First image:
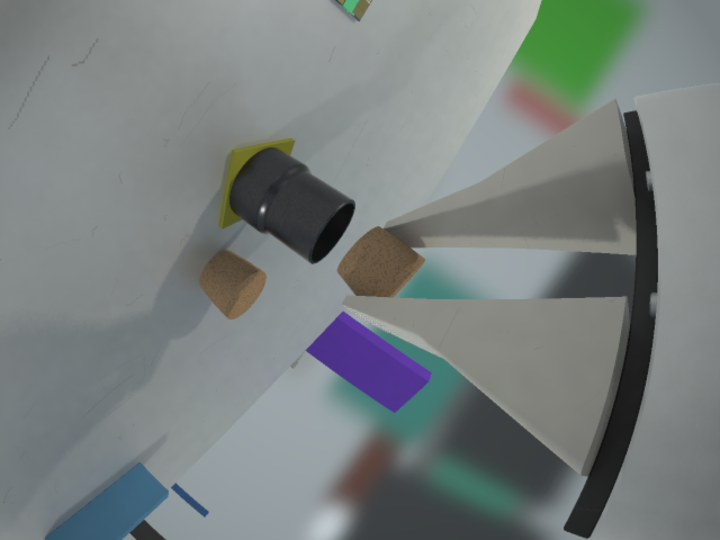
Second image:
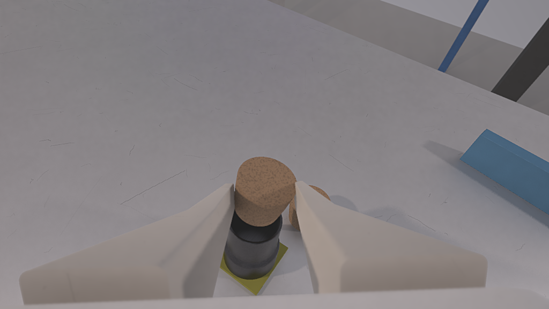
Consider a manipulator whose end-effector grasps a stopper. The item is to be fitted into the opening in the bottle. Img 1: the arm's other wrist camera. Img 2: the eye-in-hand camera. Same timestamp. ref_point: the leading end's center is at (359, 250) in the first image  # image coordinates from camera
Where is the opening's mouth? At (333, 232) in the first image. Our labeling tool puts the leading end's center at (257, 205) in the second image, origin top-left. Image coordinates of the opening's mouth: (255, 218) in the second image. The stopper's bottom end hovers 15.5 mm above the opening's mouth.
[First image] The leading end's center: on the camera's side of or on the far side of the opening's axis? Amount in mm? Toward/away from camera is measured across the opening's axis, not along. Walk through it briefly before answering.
The first image: leading end at (359, 250), opening at (333, 232)
The second image: leading end at (257, 205), opening at (255, 218)
Let g be the gap along the axis, d the offset away from the first image's camera, and s the offset downward in the first image
s ≈ -0.1 mm
In the first image it looks 14.8 mm out along the axis: 0.96 g + 0.27 d = 14.8
In the second image it looks 8.0 mm out along the axis: 0.53 g + 0.76 d + 0.38 s = 8.0
Solving: g = 15.5 mm, d = -0.2 mm
Answer: 0.2 mm to the camera's side
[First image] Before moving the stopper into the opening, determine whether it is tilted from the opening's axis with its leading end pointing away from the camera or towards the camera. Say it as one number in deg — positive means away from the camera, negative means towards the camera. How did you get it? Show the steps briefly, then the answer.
If it were straight, the stopper would be seen about 80° from end-on
It's seen about 77° from end-on
Its back end leans 80 - 77 = 3° towards the camera, so its leading end points away from the camera
Answer: +3
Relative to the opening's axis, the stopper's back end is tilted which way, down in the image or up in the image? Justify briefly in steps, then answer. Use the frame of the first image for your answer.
Leading end at (359, 250)
20 mm back along its center line: (389, 278)
If it were straight, that would be at (393, 273)
The difference has a component of 6.0 px down in the image
At about 2.13 px/mm, that's 6.0 / 2.13 = 2.8 mm
Its back end leans asin(2.8 / 20) = 8° that way, so its leading end points up in the image
Answer: Down
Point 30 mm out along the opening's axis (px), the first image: (384, 267)
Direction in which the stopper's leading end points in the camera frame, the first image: [-0.72, -0.67, 0.18]
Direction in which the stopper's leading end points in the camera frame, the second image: [-0.27, 0.68, 0.69]
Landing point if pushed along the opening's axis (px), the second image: (255, 218)
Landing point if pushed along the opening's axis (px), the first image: (333, 232)
